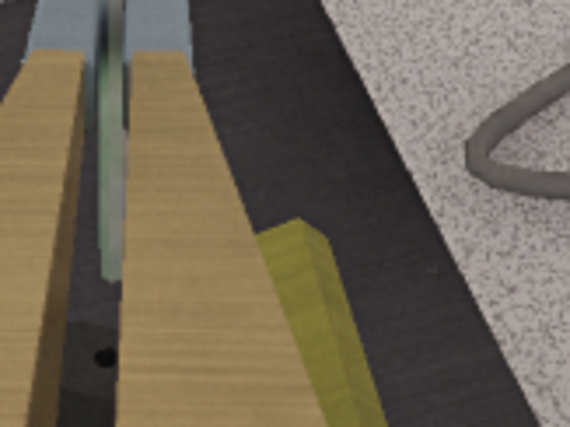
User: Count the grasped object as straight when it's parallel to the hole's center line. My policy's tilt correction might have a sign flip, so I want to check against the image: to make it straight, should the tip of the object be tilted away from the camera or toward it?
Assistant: The tip should be tilted toward the camera.
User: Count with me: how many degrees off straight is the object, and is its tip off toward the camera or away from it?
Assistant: 2 degrees, away from the camera.
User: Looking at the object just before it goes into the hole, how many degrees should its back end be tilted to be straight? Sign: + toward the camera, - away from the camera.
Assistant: -2°
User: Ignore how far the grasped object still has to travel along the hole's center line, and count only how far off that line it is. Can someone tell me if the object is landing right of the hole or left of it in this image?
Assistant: It's landing right of it.
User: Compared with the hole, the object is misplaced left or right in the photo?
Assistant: Right
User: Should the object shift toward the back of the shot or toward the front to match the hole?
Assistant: Toward the front
